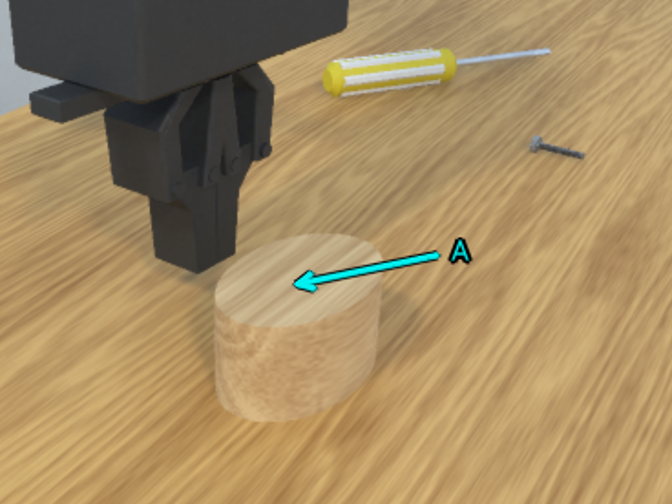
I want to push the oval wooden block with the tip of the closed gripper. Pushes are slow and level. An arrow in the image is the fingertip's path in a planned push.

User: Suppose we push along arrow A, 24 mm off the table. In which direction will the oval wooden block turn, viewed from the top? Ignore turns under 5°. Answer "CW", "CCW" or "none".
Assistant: CCW
